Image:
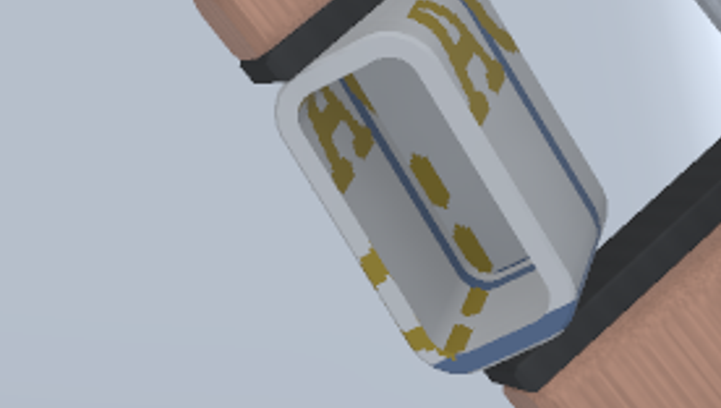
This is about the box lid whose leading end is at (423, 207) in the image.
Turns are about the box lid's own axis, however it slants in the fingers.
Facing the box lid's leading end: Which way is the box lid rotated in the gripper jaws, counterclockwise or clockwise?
clockwise
